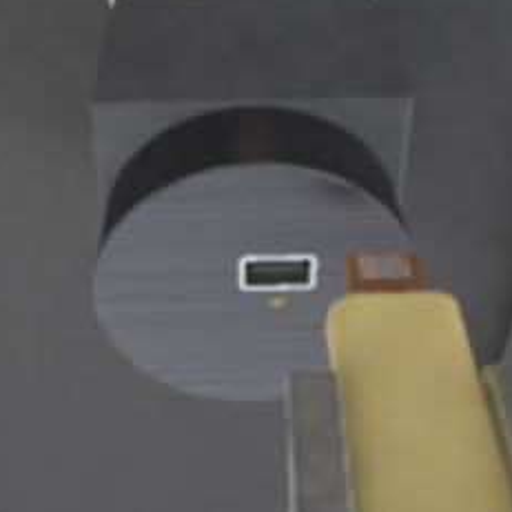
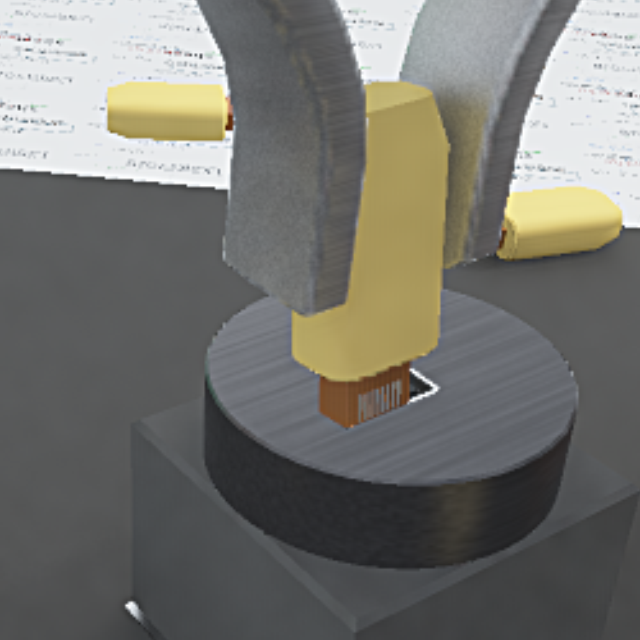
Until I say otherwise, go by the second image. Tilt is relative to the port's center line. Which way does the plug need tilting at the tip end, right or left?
Left
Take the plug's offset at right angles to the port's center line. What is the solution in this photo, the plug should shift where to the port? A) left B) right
B
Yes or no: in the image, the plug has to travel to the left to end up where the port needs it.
No
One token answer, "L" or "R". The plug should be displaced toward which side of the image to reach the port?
R
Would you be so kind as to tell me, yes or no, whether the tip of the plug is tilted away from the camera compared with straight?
No
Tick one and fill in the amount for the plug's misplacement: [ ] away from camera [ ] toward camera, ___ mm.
Toward camera, 16.3 mm
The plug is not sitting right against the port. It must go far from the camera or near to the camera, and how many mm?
Far from the camera, by 16.3 mm.
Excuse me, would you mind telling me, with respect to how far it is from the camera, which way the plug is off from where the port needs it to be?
Too near the camera
